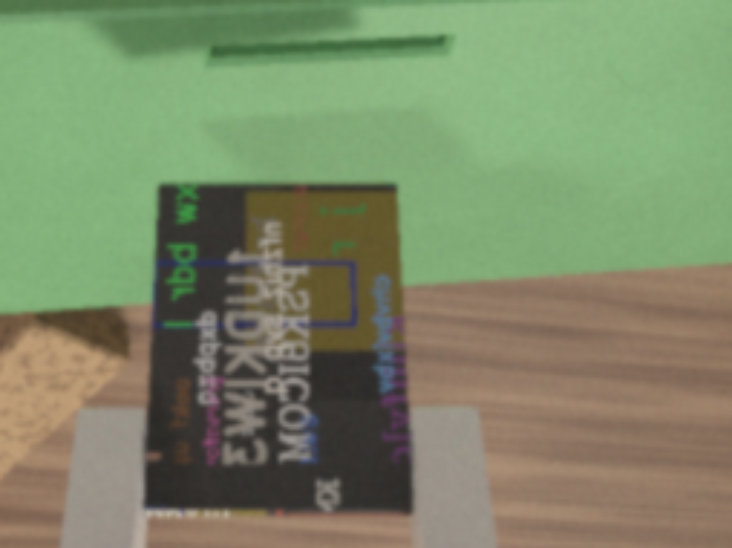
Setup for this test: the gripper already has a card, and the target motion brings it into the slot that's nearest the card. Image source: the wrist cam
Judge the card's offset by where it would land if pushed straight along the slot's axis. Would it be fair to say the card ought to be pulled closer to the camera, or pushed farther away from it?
pulled
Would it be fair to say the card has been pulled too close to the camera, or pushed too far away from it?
pushed
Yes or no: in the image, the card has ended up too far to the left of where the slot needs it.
Yes
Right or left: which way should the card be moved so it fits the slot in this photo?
right
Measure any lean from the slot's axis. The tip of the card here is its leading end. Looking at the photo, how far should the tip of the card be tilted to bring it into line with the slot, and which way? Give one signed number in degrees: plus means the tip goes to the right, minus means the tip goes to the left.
-6°
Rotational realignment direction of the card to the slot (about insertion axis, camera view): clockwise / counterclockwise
clockwise
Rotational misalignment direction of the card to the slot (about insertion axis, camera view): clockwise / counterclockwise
counterclockwise
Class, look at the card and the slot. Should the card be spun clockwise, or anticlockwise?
clockwise
